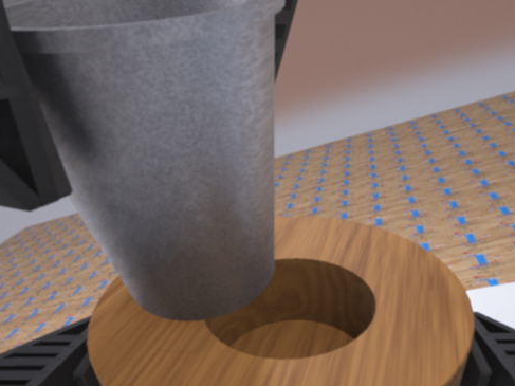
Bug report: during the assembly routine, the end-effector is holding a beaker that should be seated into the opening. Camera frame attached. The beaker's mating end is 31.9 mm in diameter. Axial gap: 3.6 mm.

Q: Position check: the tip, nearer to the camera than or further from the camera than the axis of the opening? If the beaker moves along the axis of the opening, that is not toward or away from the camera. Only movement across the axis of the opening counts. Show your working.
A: Tip at [203, 269], opening at [290, 300]
Gap along the axis ≈ 3.6 mm
Pushed straight in, it lands at [206, 282]
Its miss has a component of 27.0 px further from the camera
Scale that way ≈ 2.46 px/mm
Offset = 27.0 / 2.46 = 11.0 mm
Answer: Further
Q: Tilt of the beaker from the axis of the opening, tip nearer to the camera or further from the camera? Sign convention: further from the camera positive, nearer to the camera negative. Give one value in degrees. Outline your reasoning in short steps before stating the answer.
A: If it were straight, the beaker would be seen about 60° from end-on
It's seen about 52° from end-on
Its back end leans 60 - 52 = 8° nearer to the camera, so its tip points further from the camera
Answer: +8
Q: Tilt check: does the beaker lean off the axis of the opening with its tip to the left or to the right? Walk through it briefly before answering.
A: Tip at [203, 269]
30 mm back along its center line: [165, 135]
If it were straight, that would be at [175, 126]
The difference has a component of 8.8 px to the left
At about 5.86 px/mm, that's 8.8 / 5.86 = 1.5 mm
Its back end leans asin(1.5 / 30) = 3° that way, so its tip points to the right
Answer: Right
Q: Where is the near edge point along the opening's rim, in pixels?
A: [305, 357]
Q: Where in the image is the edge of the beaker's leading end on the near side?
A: [205, 319]
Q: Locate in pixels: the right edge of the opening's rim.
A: [371, 290]
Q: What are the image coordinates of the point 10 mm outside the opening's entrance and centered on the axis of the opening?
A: [288, 260]
